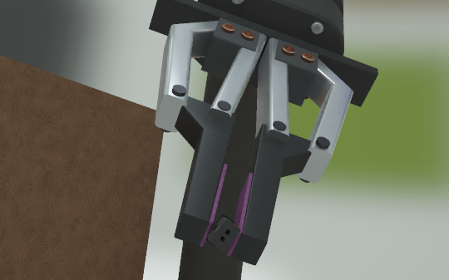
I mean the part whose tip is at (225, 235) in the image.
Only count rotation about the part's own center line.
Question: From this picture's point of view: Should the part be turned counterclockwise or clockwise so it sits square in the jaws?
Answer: counterclockwise
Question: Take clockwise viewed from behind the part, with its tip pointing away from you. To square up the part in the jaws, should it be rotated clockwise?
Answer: yes
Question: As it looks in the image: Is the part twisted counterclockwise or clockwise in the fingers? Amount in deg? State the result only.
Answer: 19° clockwise
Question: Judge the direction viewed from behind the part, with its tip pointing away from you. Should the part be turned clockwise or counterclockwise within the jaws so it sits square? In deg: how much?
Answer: 19° clockwise
